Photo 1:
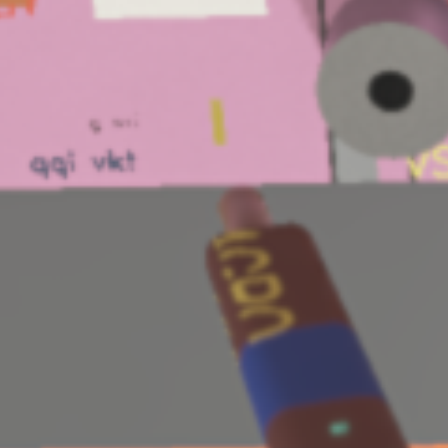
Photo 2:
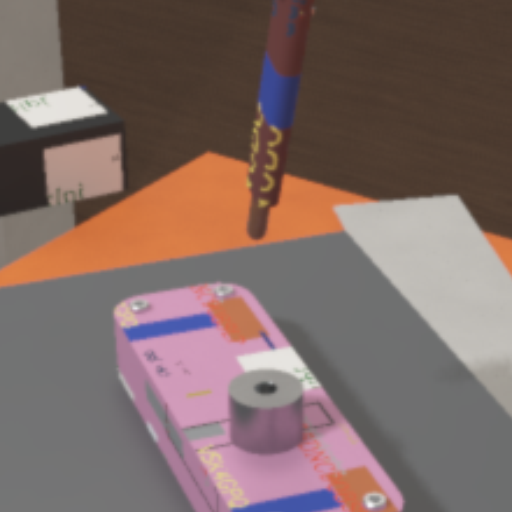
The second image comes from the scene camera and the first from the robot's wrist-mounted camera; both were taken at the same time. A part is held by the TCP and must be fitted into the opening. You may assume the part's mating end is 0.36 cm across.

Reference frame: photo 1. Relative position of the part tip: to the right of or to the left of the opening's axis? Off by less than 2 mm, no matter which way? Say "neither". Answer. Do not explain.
left

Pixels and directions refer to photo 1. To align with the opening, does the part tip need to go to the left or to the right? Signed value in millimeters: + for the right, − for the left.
+10

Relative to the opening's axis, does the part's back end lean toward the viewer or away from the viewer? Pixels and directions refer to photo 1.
toward

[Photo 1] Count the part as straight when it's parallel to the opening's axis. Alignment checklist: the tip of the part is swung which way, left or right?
left

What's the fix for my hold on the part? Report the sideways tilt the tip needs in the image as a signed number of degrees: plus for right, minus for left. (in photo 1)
16°
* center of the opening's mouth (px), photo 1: (390,92)
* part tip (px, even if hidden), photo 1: (239,200)
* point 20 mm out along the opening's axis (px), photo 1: (374,194)
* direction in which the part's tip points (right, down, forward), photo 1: [-0.27, -0.38, 0.89]
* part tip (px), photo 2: (255,235)
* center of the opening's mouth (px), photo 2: (265,388)
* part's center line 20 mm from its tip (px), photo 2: (270,142)
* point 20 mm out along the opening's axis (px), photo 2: (265,286)
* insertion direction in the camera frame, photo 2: [0.00, 0.79, 0.61]
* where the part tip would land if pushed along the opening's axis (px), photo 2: (256,358)
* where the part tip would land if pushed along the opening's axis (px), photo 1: (275,75)
